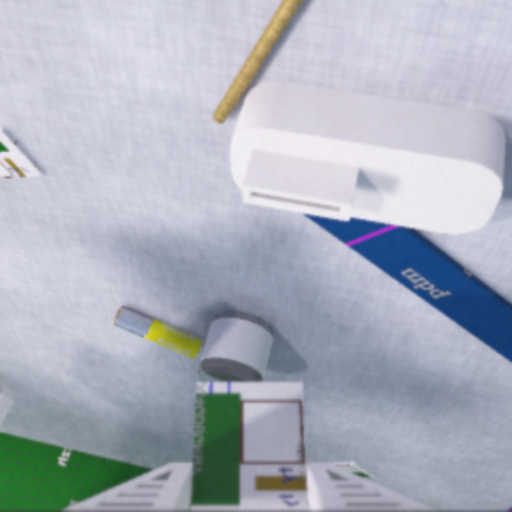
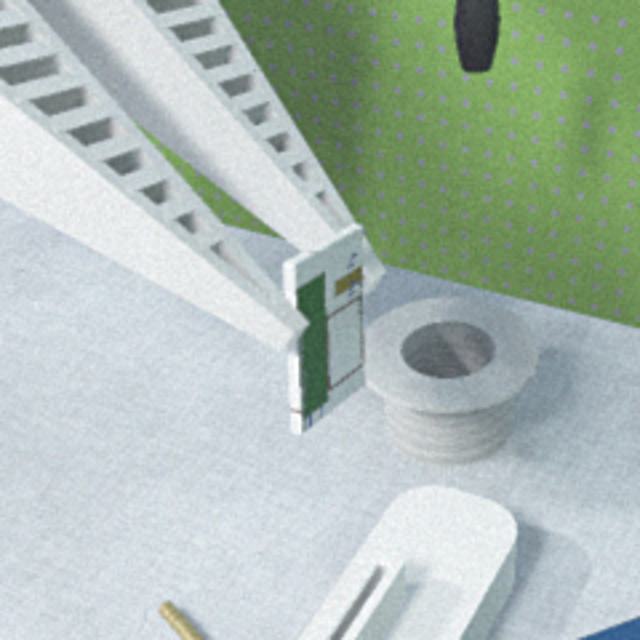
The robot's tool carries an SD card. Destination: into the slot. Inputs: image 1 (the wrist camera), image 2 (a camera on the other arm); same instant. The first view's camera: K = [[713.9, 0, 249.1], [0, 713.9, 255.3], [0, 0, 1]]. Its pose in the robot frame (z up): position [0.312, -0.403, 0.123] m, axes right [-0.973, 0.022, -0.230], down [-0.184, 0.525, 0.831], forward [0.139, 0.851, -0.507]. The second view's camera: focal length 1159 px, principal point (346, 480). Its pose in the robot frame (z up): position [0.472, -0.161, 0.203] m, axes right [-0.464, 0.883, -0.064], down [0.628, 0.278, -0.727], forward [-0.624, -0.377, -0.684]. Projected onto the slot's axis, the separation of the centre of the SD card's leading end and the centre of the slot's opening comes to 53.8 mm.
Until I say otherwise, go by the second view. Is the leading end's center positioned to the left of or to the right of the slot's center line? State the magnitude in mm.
left, 2 mm
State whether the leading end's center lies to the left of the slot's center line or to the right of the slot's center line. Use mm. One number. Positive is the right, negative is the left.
-2
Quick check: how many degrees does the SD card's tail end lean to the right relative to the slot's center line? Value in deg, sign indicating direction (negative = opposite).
3
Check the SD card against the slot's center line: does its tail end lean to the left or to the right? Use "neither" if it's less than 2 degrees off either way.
right
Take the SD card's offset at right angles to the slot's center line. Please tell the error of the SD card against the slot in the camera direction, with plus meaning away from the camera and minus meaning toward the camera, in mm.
+2 mm
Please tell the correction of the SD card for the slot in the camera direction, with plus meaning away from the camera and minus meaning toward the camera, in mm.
-2 mm
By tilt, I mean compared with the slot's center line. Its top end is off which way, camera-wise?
Away from the camera.
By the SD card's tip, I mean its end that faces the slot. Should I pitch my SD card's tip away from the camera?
Yes.
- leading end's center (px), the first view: (249, 383)
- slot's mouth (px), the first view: (295, 203)
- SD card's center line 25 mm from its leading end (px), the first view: (249, 494)
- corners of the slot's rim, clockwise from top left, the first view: (251, 192), (341, 208), (340, 213), (251, 198)
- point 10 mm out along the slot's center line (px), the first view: (288, 233)
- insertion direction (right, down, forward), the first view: [0.23, -0.83, 0.51]
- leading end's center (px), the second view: (329, 408)
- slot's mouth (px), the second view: (359, 601)
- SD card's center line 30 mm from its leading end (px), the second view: (324, 254)
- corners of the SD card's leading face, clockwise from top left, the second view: (291, 433), (355, 383), (364, 385), (301, 436)
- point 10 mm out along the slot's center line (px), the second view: (356, 570)
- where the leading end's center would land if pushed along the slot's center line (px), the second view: (347, 597)
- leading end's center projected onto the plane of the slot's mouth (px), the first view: (296, 196)
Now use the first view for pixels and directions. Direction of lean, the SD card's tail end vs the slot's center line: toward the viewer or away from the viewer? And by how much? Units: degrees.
toward, 6 degrees
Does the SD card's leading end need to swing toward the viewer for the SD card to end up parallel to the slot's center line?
yes
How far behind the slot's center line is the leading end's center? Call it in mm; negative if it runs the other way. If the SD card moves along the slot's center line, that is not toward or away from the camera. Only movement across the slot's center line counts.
-3
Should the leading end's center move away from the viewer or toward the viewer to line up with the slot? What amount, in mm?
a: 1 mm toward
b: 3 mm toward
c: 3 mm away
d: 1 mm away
c
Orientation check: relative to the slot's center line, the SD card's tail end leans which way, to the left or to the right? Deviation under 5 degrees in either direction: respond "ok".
right
